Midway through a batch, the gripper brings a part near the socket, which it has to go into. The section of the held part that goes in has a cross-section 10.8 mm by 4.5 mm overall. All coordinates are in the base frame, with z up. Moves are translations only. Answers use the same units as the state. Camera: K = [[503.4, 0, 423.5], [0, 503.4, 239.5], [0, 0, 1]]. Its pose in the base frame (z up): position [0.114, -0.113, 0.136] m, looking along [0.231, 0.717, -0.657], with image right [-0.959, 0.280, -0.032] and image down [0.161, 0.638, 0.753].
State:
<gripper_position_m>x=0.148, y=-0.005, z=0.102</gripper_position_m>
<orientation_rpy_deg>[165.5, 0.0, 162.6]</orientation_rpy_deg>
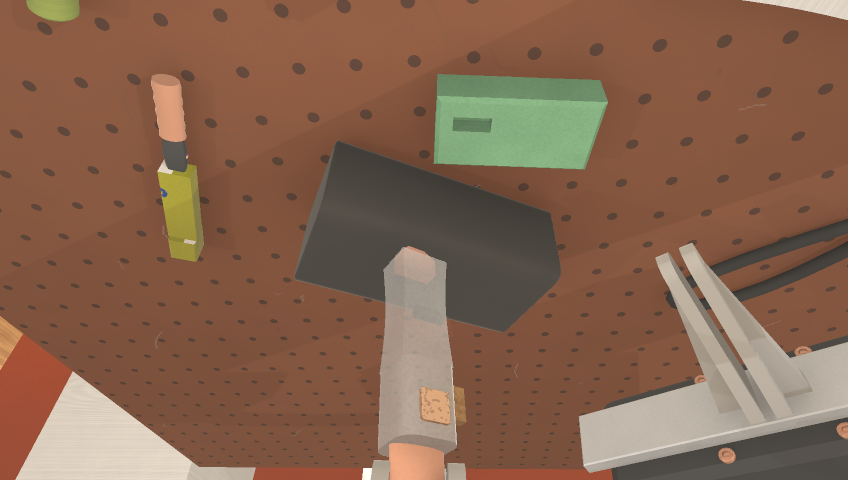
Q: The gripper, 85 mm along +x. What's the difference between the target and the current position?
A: x=0.085, y=0.000, z=0.000
